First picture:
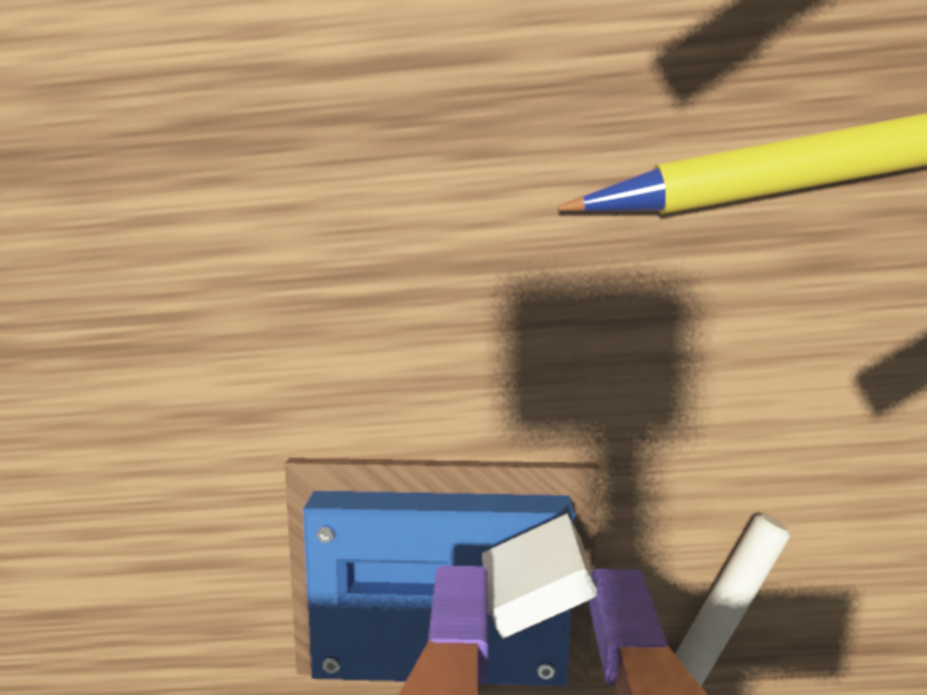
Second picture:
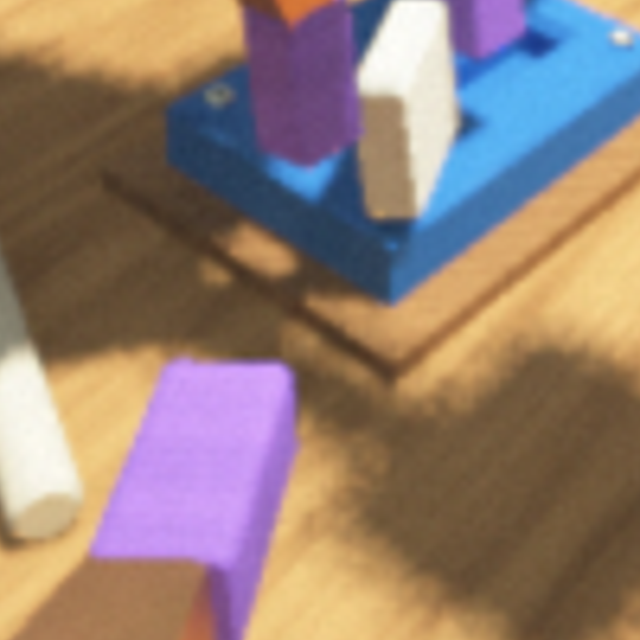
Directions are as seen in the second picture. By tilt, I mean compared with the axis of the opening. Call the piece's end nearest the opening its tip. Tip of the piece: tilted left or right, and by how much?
Right by 6°
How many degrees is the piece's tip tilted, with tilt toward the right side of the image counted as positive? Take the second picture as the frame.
6°
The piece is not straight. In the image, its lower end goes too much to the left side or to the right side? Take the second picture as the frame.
right
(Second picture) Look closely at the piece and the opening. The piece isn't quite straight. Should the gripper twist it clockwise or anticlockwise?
clockwise
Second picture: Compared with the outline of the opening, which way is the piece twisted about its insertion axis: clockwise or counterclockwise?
It's twisted counterclockwise.
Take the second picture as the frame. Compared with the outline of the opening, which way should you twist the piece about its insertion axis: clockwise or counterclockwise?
Twist it clockwise.
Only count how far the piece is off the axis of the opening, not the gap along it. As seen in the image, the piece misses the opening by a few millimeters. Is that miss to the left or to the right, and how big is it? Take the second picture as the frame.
To the left, 11.1 mm
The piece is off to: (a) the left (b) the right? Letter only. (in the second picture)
a
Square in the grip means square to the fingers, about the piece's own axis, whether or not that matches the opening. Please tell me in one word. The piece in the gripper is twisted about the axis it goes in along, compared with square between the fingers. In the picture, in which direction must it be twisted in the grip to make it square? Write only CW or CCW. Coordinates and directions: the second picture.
CW
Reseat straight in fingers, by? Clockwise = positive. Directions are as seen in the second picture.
+28°
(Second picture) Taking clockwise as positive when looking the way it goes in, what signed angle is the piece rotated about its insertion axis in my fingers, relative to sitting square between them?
-28°
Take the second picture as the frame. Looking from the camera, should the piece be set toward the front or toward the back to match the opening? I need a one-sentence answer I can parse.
It should be set toward the back.
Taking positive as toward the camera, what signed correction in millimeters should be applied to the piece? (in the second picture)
-32.2 mm
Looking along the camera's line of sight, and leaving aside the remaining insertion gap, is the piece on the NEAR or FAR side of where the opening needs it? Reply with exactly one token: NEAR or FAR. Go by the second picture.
NEAR
